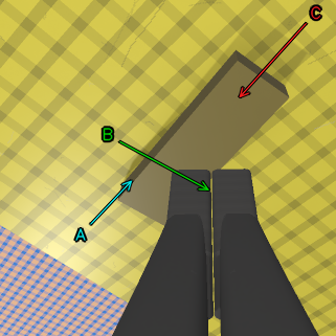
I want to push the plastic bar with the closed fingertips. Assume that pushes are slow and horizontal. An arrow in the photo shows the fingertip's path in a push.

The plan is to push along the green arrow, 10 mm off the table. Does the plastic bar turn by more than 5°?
Yes
